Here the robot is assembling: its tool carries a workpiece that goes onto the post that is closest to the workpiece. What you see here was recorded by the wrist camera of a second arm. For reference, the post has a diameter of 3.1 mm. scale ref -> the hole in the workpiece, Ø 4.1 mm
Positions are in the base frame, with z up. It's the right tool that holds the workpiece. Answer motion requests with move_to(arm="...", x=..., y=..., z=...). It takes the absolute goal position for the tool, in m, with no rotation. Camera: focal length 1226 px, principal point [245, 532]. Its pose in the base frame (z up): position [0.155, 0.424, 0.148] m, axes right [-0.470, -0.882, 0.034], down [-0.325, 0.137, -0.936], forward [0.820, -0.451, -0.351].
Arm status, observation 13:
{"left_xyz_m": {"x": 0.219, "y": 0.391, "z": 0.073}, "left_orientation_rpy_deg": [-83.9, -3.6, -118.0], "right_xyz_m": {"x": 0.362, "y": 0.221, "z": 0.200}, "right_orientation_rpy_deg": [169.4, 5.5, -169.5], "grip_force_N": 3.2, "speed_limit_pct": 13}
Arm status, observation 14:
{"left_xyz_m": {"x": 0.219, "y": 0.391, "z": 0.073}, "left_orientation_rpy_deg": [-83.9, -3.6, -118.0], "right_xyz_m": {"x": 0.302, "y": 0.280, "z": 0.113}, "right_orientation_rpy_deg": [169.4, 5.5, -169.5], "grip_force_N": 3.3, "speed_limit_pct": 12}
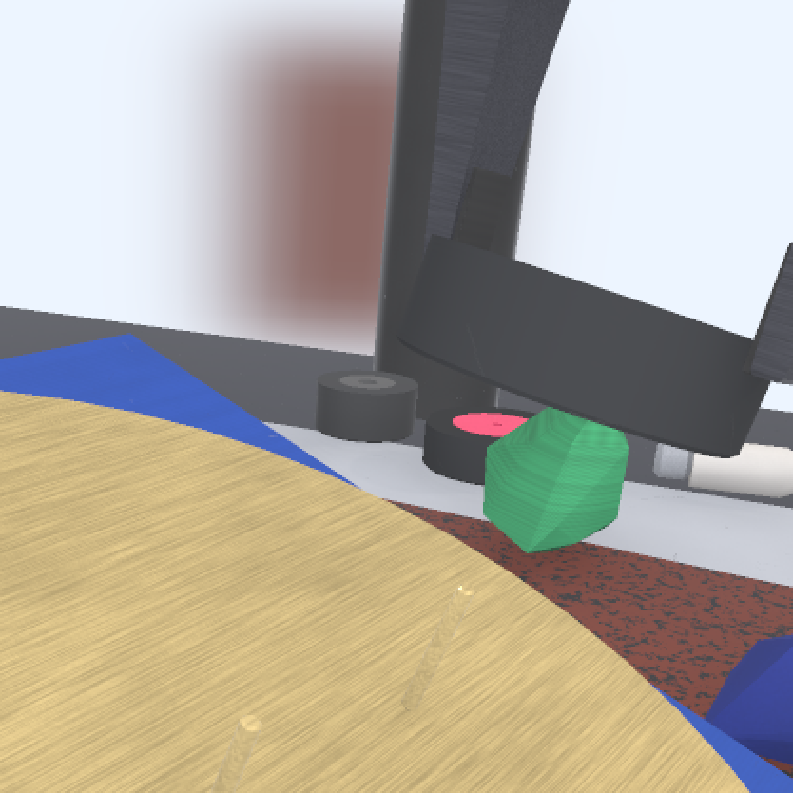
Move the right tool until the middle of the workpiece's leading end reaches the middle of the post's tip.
move_to(arm="right", x=0.305, y=0.293, z=0.080)

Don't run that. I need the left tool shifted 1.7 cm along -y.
move_to(arm="left", x=0.219, y=0.374, z=0.073)
